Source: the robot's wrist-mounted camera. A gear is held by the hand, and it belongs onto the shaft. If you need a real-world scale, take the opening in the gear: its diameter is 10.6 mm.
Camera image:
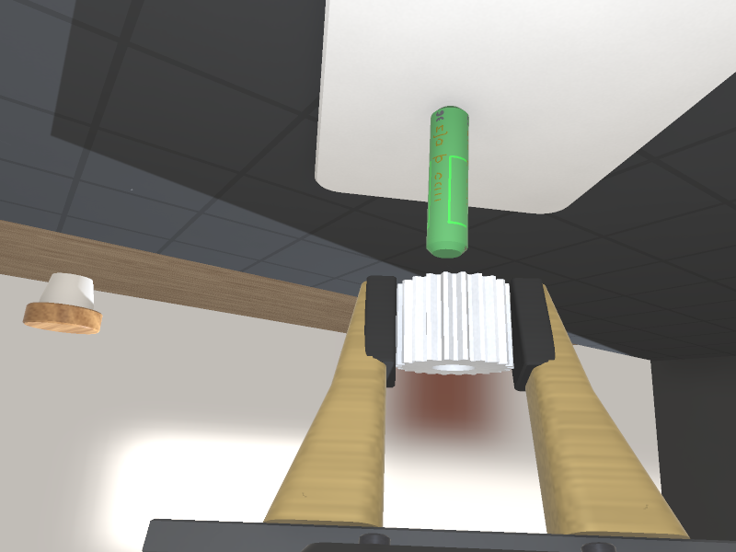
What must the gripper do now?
Tilt the gear's rear end 2 deg to the left, pivoting on its leading end. Shift the gear 1.5 mm to the left and 3.0 mm nearer to the camera. Then guide it straight on.
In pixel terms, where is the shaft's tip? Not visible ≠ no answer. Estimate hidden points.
(446, 253)
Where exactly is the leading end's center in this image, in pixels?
(452, 288)
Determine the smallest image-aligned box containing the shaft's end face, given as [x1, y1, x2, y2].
[432, 249, 461, 258]
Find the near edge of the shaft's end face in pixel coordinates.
(446, 249)
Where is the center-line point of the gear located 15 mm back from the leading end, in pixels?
(453, 347)
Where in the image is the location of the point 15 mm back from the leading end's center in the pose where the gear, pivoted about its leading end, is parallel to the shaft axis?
(450, 347)
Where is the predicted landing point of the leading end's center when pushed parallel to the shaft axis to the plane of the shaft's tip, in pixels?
(452, 257)
